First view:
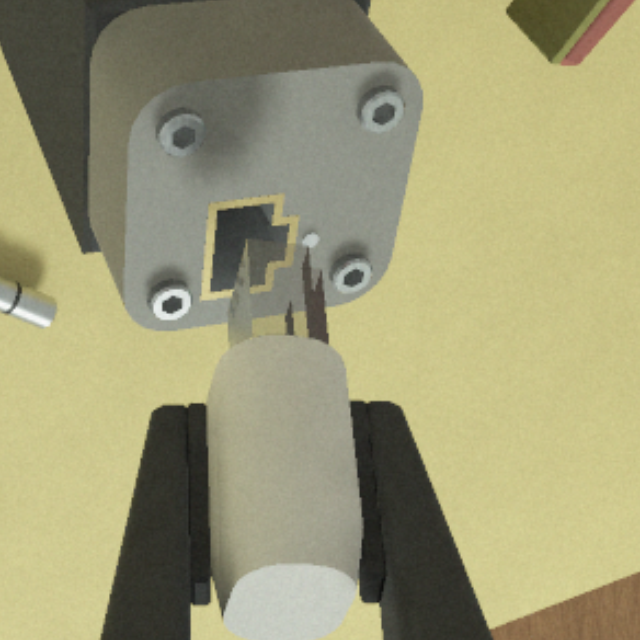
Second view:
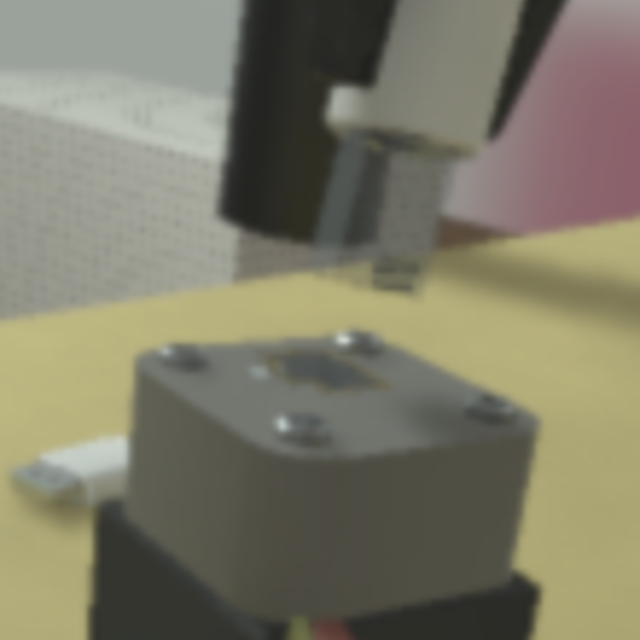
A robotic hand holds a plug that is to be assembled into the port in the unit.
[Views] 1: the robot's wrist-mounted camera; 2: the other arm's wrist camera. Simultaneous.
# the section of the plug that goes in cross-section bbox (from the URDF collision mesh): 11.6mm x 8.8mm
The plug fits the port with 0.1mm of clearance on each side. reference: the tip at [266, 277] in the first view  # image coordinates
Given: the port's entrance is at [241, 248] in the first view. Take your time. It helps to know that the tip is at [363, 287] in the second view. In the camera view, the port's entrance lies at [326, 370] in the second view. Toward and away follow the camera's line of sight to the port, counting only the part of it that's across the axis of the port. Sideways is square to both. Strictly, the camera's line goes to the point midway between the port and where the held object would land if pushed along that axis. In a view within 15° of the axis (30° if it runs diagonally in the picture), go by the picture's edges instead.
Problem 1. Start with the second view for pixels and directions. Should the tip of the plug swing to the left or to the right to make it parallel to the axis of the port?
Right
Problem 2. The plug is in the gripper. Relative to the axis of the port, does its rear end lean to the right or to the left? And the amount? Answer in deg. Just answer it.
7.2° right
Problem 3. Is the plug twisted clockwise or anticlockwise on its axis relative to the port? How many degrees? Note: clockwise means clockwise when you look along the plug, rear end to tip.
4.3° clockwise
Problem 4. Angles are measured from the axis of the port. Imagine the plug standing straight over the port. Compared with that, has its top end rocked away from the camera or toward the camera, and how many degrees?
Away from the camera, 16.3 degrees.
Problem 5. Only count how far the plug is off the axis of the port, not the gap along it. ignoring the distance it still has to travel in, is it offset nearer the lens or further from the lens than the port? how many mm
nearer the lens, 2.3 mm
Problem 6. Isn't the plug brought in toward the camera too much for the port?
Yes
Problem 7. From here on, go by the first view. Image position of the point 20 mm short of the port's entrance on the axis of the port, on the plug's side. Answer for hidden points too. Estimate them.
[301, 360]
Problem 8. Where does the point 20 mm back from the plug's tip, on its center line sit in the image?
[276, 424]
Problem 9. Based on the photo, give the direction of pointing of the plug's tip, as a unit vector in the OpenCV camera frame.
[0.00, -0.79, 0.61]
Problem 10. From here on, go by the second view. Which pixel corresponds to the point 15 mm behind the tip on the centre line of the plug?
[401, 143]
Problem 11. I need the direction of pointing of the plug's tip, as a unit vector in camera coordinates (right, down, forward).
[-0.25, 0.96, 0.10]
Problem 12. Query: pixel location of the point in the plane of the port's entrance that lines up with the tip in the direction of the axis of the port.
[350, 379]
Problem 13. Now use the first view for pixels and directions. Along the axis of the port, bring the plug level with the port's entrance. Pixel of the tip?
[237, 224]
